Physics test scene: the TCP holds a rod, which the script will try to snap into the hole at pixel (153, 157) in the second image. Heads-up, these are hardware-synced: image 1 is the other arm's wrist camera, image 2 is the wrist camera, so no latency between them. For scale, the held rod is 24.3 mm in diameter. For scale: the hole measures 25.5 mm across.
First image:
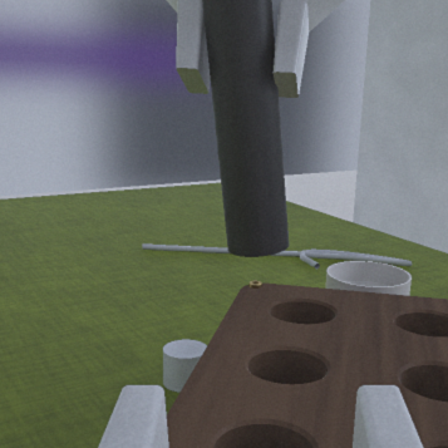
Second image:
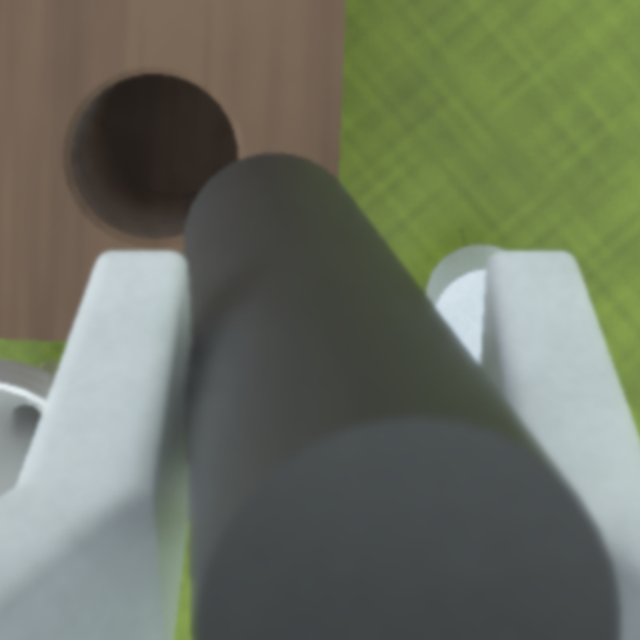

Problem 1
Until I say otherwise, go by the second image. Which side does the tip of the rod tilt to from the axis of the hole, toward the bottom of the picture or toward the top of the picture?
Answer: Down
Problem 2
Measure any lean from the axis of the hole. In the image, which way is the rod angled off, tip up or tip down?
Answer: Tip down
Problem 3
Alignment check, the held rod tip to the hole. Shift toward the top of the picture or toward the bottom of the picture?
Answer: Up
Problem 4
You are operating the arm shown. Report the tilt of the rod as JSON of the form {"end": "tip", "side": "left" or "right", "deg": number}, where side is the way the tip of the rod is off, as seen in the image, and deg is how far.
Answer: {"end": "tip", "side": "left", "deg": 6.5}
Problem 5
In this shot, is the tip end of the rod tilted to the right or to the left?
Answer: It's tilted to the left.
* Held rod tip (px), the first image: (258, 246)
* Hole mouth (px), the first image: (302, 310)
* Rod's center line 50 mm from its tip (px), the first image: (247, 118)
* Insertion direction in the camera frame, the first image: [-0.04, 0.96, 0.28]
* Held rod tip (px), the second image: (273, 241)
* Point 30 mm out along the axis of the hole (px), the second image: (123, 202)
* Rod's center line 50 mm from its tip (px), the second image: (307, 339)
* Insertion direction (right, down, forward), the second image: [0.00, -0.06, 1.00]
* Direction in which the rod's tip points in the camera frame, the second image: [-0.11, 0.00, 0.99]
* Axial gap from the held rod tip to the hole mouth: 22.4 mm
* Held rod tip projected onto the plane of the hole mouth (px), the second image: (279, 204)
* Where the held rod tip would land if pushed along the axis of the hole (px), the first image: (256, 300)
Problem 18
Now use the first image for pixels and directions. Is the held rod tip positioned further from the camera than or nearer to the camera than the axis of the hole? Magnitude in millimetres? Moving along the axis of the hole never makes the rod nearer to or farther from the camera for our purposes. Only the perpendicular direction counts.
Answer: Further, 8.6 mm
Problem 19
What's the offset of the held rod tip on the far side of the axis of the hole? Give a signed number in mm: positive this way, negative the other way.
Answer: +8.6
